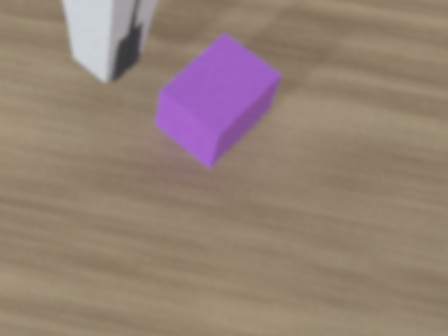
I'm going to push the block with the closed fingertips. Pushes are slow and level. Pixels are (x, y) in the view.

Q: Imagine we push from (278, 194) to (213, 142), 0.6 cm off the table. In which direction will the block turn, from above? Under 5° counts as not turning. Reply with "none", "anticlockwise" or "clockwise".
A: clockwise
